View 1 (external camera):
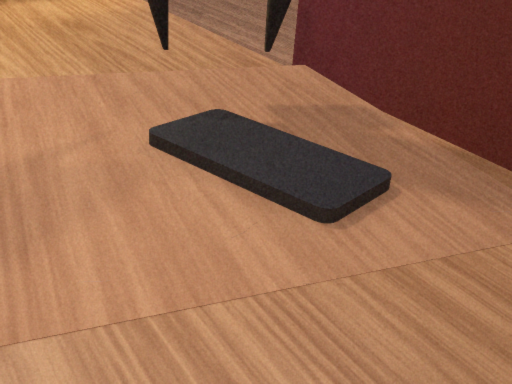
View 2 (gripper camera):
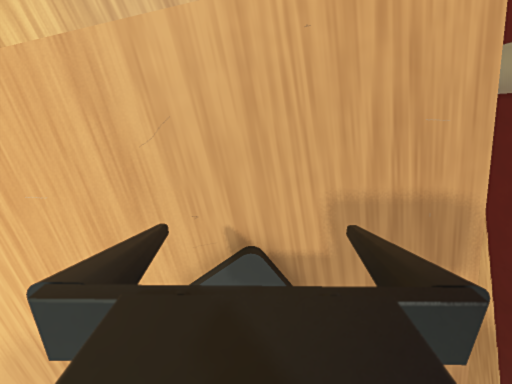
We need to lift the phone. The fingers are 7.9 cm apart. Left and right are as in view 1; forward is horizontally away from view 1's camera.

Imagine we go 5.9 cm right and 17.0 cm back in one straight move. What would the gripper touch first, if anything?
Nothing
